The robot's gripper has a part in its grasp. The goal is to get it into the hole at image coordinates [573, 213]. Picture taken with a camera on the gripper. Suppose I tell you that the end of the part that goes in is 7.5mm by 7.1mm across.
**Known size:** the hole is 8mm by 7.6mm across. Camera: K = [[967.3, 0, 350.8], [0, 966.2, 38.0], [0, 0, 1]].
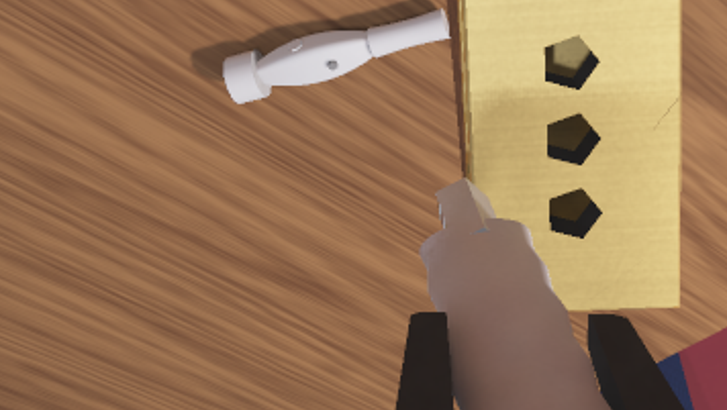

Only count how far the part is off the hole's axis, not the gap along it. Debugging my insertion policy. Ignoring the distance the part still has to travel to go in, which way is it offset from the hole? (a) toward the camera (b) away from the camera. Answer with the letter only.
a
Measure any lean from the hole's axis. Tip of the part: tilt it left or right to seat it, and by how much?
Right by 5°
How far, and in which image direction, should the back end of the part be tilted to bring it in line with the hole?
5° to the left
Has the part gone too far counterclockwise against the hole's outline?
Yes
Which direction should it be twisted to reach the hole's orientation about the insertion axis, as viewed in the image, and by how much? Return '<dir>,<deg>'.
clockwise,6
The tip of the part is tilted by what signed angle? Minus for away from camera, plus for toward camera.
+5°
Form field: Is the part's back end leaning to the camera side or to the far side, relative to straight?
The back end leans 5° to the far side.
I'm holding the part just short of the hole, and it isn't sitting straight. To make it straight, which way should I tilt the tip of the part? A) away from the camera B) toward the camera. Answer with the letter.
A
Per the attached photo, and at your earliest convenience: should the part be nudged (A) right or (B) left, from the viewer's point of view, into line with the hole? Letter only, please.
A
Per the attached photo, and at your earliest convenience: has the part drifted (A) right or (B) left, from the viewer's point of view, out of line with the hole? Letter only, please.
B
